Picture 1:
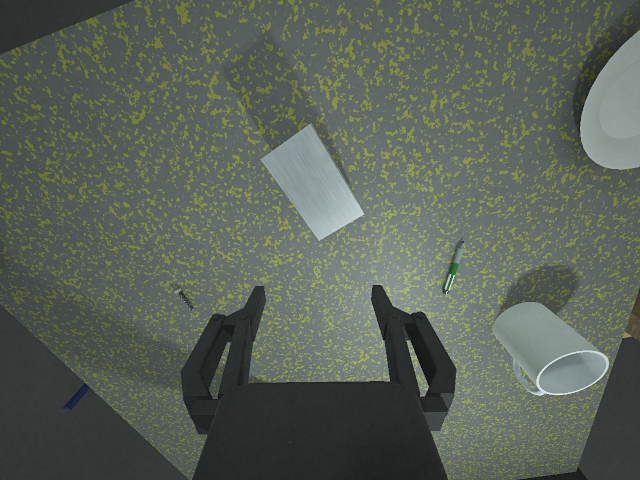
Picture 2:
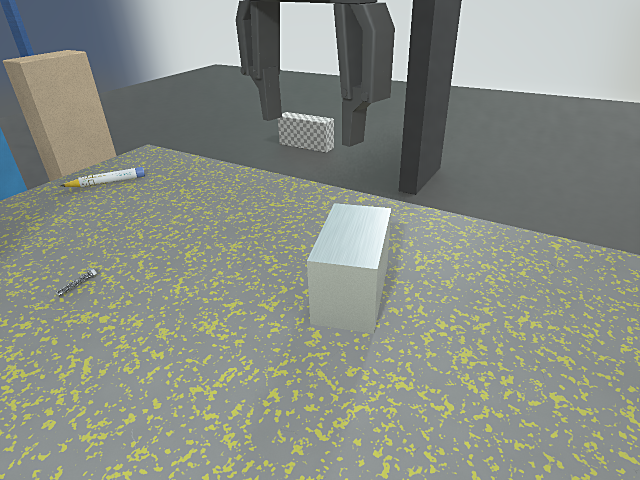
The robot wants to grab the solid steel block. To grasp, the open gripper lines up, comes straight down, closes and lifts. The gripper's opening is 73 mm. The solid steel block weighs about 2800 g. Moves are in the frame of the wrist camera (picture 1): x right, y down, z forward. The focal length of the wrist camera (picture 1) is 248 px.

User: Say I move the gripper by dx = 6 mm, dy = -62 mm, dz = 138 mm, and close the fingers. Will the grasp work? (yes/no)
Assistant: no
